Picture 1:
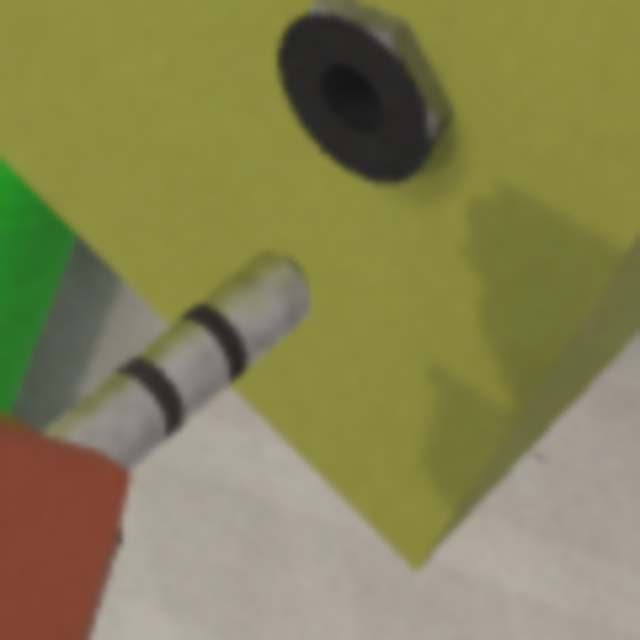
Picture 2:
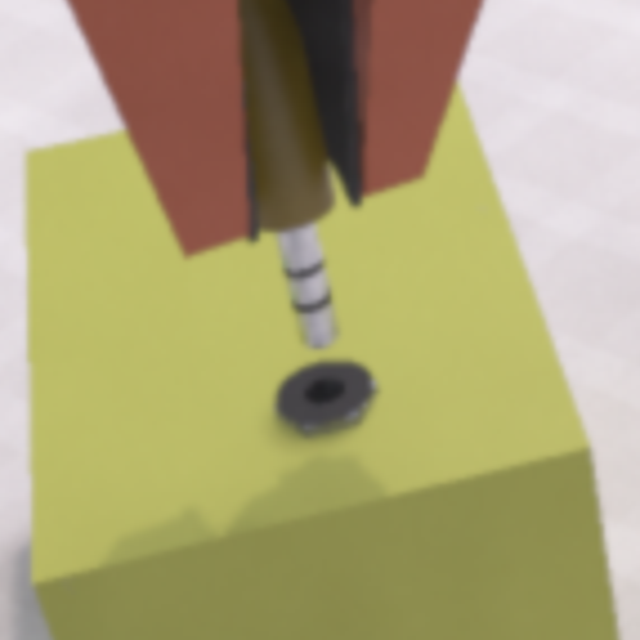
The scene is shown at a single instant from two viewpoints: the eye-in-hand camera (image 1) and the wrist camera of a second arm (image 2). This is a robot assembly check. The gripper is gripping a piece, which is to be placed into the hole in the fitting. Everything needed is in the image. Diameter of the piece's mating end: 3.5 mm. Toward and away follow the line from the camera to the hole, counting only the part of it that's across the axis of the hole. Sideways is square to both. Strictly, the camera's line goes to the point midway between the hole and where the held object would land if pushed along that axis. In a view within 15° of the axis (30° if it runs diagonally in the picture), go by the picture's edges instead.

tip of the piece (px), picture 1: (289, 278)
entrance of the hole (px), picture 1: (352, 98)
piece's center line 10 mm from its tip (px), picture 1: (110, 431)
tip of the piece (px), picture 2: (321, 340)
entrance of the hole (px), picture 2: (324, 391)
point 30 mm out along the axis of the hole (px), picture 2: (260, 111)
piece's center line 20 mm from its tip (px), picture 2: (275, 145)
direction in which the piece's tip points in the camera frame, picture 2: [0.11, 0.85, 0.51]
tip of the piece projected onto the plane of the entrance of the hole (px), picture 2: (339, 419)
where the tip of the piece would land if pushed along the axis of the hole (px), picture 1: (426, 155)
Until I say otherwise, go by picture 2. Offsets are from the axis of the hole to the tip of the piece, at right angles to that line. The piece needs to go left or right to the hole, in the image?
Left
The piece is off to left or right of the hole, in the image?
Right
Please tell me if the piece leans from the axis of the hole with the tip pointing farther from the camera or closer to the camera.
closer
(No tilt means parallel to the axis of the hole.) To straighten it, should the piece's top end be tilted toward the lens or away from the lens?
Toward the lens, 2 degrees.
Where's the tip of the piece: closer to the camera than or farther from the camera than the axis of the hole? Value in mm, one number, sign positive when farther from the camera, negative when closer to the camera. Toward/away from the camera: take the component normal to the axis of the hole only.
-4
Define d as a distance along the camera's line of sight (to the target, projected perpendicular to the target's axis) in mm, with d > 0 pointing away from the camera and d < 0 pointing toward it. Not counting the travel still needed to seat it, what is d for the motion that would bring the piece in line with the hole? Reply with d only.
4
